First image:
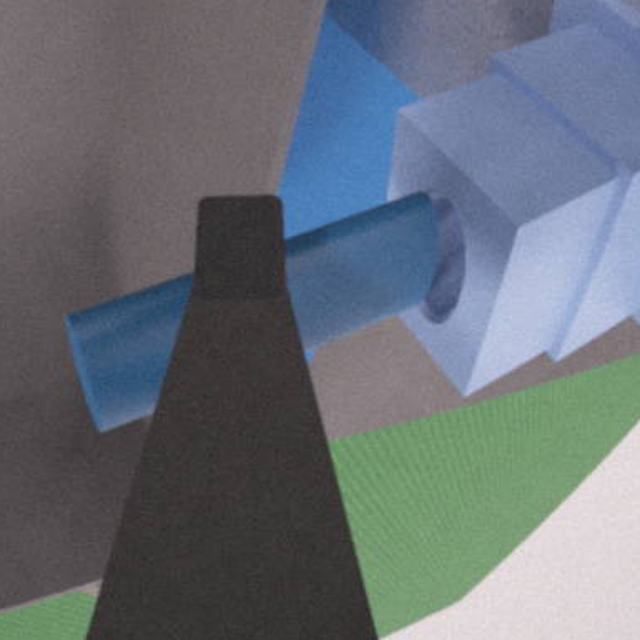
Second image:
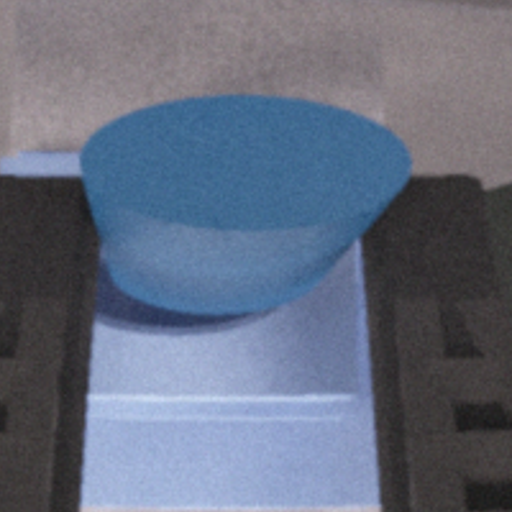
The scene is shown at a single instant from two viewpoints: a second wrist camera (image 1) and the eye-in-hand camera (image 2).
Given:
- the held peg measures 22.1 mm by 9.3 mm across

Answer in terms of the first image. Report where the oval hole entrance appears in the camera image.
[435, 262]

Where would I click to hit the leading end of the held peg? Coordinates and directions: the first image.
[414, 252]

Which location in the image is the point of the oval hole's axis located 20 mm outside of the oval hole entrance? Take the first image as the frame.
[317, 317]

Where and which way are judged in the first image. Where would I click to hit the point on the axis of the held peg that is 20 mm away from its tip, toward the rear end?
[288, 301]

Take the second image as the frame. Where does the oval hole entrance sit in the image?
[174, 275]

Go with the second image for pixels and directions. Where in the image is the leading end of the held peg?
[216, 269]

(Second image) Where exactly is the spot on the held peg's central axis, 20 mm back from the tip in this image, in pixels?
[226, 236]

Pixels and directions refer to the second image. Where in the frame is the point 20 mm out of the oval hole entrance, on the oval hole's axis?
[165, 248]

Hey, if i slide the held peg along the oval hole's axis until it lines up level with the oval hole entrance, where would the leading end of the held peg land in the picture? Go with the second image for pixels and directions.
[217, 275]

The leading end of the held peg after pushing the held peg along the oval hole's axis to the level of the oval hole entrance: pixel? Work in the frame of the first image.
[439, 241]

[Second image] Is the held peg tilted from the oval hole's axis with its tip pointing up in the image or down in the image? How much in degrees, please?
down, 1 degree

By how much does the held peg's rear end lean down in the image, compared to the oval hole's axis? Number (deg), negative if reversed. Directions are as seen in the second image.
-1

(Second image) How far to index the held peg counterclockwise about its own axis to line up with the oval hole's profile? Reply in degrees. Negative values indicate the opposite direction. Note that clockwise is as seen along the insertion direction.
0

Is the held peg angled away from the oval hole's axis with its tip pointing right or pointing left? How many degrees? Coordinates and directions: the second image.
left, 3 degrees

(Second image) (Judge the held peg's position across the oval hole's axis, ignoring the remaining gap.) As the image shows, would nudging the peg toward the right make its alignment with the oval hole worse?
Yes

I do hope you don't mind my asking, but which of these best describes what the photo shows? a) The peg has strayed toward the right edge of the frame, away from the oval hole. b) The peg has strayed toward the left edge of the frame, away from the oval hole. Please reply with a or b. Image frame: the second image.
a

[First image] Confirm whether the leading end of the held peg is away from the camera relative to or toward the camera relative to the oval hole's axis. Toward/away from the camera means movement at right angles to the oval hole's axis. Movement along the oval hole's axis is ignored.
toward
